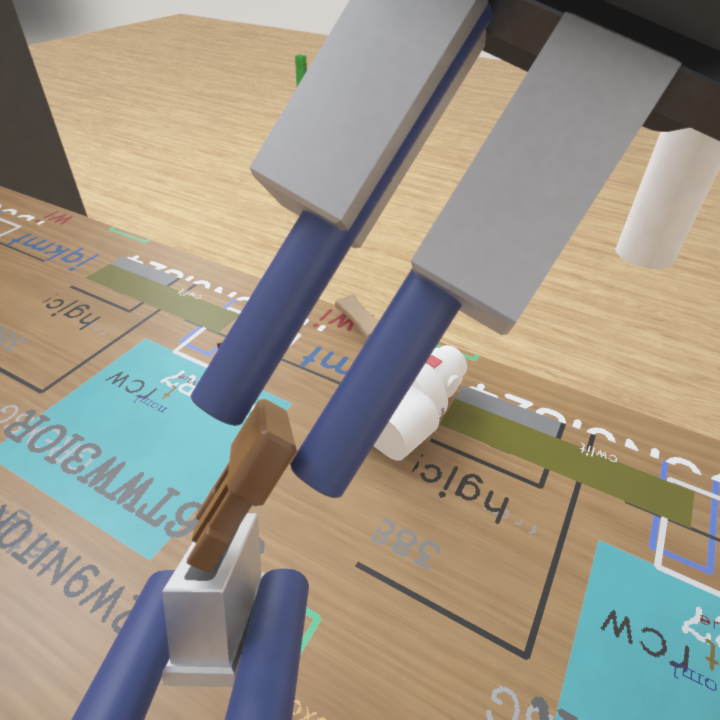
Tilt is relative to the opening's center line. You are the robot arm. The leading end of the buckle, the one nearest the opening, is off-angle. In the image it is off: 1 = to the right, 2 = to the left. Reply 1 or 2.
2
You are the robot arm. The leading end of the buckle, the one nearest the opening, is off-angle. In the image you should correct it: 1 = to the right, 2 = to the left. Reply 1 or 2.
1
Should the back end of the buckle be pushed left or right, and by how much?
Left, 34°
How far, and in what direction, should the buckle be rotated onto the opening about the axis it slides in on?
13 degrees clockwise
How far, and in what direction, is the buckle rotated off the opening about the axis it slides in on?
13 degrees counterclockwise
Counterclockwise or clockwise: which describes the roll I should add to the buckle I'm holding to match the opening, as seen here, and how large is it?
Clockwise, 13°.
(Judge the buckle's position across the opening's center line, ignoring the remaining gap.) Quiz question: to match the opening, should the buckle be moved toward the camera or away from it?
Away from it
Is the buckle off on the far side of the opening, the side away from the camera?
No
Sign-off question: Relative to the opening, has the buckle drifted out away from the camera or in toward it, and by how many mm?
In toward the camera, 7.6 mm
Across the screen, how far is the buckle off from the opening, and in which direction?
2.8 mm to the left
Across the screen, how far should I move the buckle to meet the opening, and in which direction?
2.8 mm to the right
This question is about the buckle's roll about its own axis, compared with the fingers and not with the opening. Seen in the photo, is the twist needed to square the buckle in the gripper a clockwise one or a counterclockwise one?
It's a clockwise twist.
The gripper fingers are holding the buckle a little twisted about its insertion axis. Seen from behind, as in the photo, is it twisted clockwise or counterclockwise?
Counterclockwise
